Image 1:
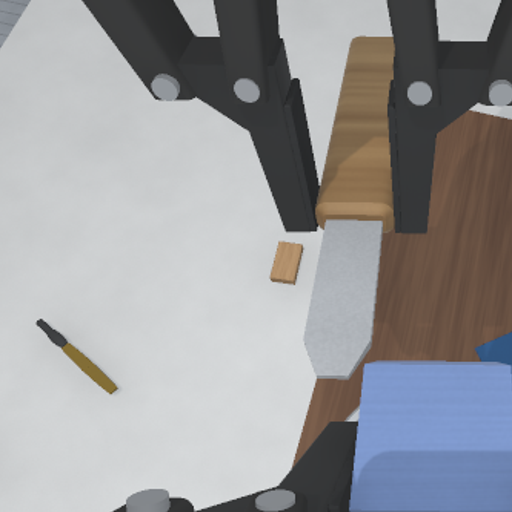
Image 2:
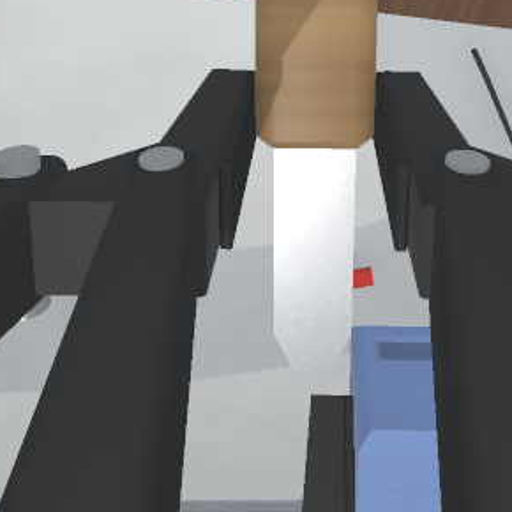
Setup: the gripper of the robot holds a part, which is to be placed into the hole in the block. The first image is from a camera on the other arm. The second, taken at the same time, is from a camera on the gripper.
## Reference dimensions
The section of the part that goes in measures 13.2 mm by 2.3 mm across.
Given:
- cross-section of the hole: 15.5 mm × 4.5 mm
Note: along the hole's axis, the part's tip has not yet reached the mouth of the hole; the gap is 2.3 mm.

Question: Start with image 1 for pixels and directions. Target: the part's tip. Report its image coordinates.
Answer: (332, 377)
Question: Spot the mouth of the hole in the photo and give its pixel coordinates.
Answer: (438, 410)
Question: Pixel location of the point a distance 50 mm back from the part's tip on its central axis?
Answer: (357, 203)
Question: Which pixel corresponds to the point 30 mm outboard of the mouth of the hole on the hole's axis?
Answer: (439, 296)
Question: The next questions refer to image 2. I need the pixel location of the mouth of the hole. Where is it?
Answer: (421, 348)
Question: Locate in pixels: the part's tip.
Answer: (312, 370)
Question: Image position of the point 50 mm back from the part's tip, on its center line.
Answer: (315, 97)
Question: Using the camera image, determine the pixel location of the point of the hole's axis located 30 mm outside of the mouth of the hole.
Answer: (428, 200)
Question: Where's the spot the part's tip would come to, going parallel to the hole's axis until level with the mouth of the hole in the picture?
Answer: (312, 382)
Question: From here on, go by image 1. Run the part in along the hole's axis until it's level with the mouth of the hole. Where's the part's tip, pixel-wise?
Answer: (331, 387)
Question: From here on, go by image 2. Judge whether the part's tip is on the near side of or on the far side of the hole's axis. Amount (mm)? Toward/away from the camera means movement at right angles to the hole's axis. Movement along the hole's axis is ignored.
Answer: Near side, 10.2 mm
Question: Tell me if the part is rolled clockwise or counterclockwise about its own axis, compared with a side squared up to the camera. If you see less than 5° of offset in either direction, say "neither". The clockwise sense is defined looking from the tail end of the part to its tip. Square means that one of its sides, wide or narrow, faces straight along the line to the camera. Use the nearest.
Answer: neither
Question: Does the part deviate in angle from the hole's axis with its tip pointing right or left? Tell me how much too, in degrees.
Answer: 0°
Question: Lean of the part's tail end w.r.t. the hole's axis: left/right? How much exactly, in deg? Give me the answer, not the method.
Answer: 0°
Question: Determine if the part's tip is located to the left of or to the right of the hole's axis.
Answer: Left
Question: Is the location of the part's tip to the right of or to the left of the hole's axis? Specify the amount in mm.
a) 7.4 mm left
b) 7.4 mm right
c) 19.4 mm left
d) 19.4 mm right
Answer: c
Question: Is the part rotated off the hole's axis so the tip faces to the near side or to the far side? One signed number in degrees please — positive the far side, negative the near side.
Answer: 0
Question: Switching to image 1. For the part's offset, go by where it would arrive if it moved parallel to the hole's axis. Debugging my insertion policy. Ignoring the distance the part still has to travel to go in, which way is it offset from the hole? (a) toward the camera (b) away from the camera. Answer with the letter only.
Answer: a
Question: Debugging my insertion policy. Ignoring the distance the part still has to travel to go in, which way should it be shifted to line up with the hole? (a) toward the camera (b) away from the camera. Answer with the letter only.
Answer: b
